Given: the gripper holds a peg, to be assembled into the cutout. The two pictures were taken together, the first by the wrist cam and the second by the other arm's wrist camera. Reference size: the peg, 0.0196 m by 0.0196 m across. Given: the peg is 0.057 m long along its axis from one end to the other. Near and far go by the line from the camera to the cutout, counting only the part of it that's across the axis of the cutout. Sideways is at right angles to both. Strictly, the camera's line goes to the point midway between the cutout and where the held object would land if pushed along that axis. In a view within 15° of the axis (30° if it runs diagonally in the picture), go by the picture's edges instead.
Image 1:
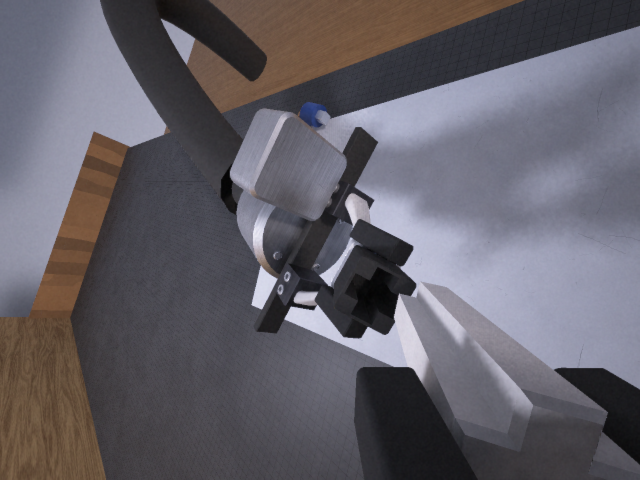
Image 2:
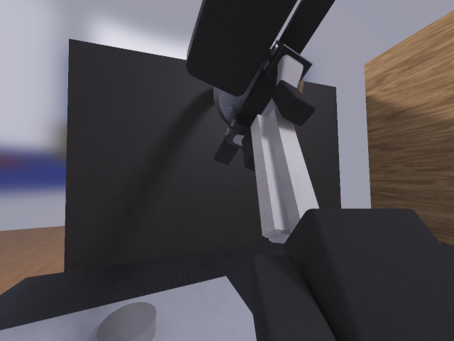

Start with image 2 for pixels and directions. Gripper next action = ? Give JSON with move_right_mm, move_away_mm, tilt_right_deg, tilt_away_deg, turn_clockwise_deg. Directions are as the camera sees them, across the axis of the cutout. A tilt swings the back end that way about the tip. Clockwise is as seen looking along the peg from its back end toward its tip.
{"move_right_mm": 11.4, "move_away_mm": -12.4, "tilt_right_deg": -4, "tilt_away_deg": 8, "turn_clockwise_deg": 17}
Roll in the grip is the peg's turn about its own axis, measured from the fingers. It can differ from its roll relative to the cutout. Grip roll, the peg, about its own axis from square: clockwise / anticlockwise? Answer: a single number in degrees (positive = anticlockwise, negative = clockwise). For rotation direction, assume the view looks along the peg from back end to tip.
-9
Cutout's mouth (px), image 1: (374, 296)
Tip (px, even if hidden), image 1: (426, 311)
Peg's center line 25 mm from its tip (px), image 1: (450, 347)
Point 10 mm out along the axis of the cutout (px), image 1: (379, 307)
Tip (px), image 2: (294, 237)
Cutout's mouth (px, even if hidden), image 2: (336, 230)
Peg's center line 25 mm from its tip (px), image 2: (281, 175)
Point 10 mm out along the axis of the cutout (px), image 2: (321, 197)
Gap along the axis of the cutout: 5 mm
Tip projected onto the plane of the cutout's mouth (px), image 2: (298, 251)
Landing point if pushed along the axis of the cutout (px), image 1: (421, 306)
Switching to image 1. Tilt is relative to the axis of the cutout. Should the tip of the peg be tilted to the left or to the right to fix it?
The tip should be tilted to the left.
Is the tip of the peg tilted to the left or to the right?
The tip is tilted to the right.
